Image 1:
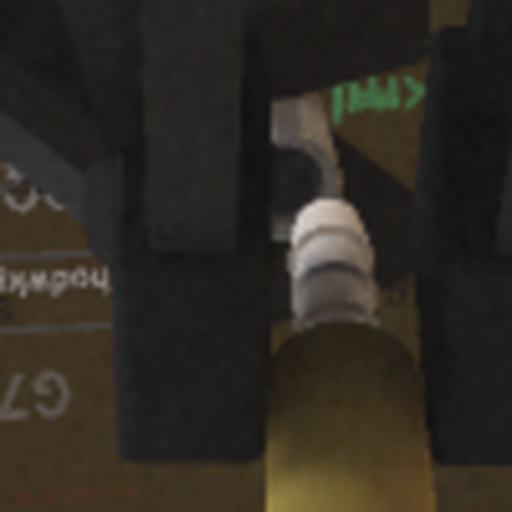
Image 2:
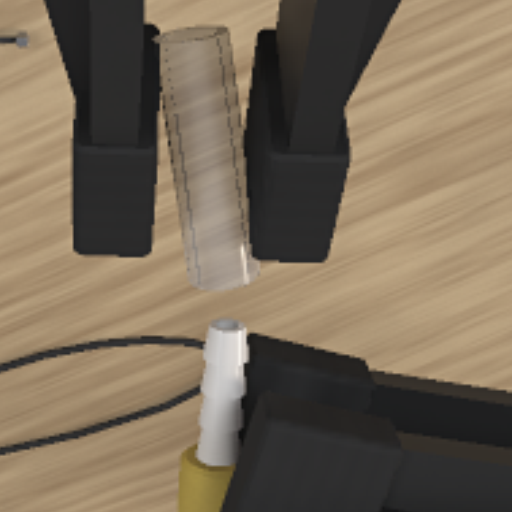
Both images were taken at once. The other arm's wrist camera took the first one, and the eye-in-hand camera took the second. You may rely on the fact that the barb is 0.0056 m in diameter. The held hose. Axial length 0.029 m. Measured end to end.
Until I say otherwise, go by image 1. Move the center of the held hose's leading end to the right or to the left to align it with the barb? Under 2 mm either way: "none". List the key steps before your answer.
Leading end at (282, 186), barb at (328, 226)
Gap along the axis ≈ 7.1 mm
Pushed straight on, it lands at (285, 239)
Its miss has a component of 43.4 px to the left
Scale that way ≈ 14.76 px/mm
Offset = 43.4 / 14.76 = 2.9 mm
Final answer: Right
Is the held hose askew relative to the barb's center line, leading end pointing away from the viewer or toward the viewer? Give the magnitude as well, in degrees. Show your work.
Leading end at (282, 186)
10 mm back along its center line: (273, 140)
If it were straight, that would be at (278, 117)
The difference has a component of 21.4 px away from the viewer
At about 11.75 px/mm, that's 21.4 / 11.75 = 1.8 mm
Its back end leans asin(1.8 / 10) = 10° that way, so its leading end points toward the viewer
Final answer: Toward, 10 degrees
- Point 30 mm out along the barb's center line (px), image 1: (311, 28)
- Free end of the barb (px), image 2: (227, 325)
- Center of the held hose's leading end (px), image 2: (224, 277)
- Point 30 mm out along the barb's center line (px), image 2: (243, 79)
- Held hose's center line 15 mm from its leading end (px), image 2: (207, 155)
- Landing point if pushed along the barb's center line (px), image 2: (220, 333)
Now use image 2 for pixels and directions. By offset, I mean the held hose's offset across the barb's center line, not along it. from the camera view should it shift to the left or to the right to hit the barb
to the right
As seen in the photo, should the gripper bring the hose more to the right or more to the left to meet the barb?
It should bring it more to the right.
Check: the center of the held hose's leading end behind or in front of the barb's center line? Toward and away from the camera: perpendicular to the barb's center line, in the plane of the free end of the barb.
In front
